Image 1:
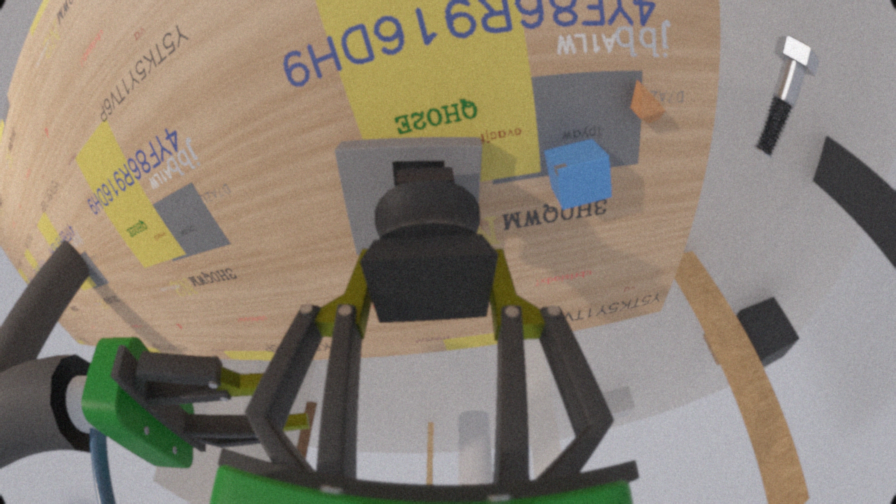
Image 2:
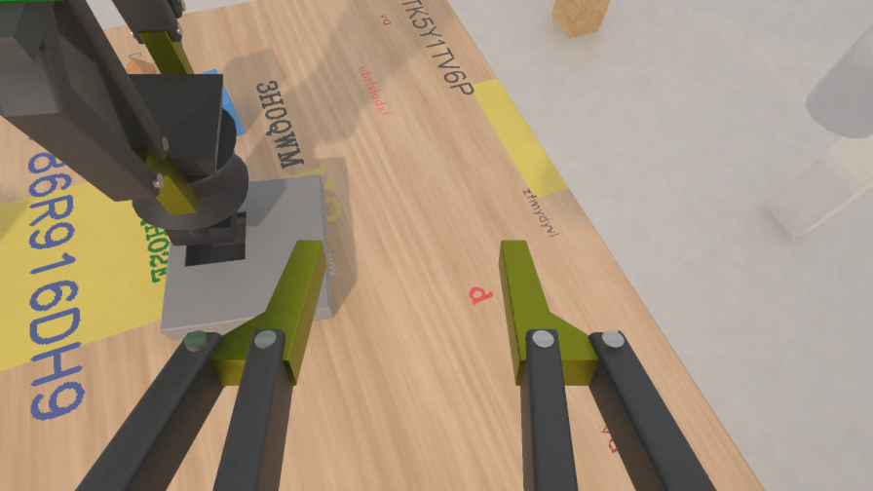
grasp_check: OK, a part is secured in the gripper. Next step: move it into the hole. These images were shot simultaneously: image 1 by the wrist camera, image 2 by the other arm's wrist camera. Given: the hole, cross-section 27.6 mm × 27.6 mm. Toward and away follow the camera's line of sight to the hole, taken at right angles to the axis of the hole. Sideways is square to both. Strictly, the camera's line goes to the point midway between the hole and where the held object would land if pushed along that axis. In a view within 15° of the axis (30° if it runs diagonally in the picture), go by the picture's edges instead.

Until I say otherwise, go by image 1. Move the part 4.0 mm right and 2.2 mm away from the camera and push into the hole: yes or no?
No. That move goes the wrong way. Swing the part's rear end 5.3 degrees left and 4.9 degrees towards the camera, pivoting on its tip. Move the part 4.0 mm left and 2.2 mm away from the camera. Then push it straight in.
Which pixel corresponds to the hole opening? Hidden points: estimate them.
(419, 183)
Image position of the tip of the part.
(426, 188)
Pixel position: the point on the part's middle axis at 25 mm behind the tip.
(427, 219)
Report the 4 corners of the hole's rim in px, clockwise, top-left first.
(392, 162), (444, 161), (444, 204), (397, 204)
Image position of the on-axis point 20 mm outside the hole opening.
(416, 202)
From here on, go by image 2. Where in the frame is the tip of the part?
(207, 222)
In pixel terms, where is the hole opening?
(216, 238)
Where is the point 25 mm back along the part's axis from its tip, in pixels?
(193, 188)
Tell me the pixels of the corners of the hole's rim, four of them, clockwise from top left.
(189, 218), (245, 212), (244, 258), (185, 265)
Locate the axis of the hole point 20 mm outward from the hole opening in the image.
(201, 216)
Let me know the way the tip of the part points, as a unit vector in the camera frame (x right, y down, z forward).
[-0.13, 0.56, 0.81]
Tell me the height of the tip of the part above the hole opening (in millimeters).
8.4
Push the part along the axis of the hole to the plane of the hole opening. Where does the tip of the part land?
(213, 231)
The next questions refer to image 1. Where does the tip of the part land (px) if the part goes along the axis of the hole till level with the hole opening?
(427, 181)
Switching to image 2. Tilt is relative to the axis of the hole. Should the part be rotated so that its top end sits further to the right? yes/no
no
